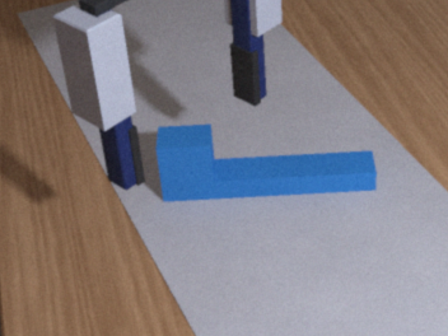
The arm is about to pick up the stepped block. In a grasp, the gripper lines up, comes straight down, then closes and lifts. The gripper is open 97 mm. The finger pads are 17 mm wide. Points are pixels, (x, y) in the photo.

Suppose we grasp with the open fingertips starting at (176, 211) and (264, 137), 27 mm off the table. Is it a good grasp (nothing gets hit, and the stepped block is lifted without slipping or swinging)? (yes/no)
no
